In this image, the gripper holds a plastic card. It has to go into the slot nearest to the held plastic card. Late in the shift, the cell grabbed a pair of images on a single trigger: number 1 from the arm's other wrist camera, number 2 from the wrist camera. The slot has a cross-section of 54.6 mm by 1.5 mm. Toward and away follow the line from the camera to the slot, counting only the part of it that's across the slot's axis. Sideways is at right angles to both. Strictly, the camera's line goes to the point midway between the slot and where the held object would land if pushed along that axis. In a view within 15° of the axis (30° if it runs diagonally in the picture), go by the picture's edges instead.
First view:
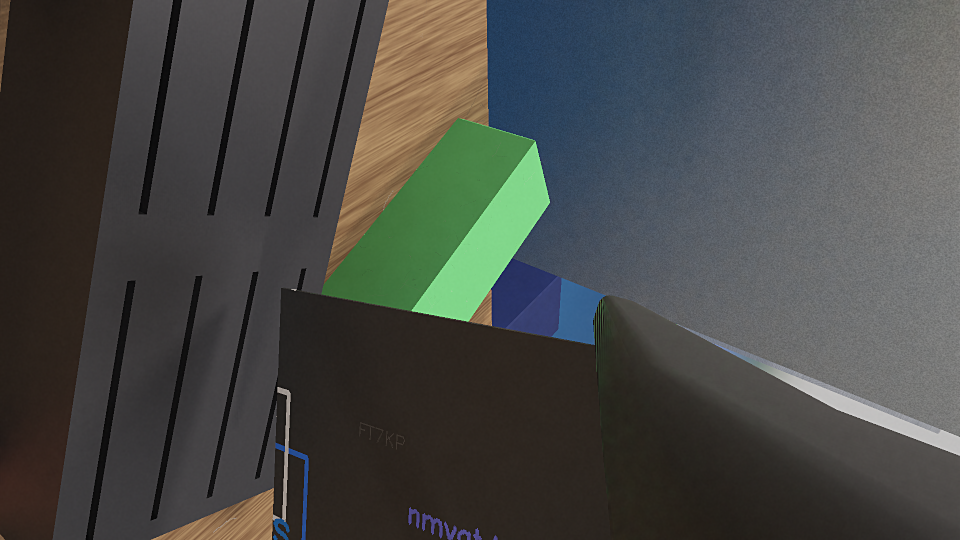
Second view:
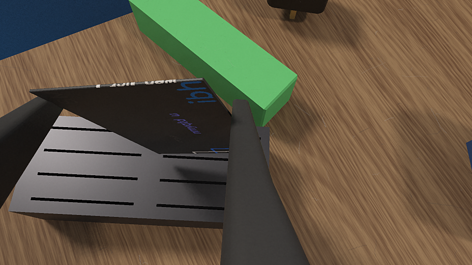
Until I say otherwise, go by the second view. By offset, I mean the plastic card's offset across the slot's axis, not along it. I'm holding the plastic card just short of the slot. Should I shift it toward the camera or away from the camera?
I should shift it away from the camera.
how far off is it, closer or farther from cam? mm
closer, 1.3 mm
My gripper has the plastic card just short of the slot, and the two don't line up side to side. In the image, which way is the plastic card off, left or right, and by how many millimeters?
Left, 1.7 mm
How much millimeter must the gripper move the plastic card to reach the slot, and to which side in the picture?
1.7 mm to the right
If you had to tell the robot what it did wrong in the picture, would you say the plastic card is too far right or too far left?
I'd say it's too far left.
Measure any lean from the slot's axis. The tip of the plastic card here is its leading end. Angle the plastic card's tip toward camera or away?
toward
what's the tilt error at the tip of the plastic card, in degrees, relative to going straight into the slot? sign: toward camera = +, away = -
-2.1°
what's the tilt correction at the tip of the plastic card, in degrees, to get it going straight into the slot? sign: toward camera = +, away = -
+2.1°
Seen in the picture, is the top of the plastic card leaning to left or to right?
left
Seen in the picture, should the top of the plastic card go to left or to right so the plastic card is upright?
right
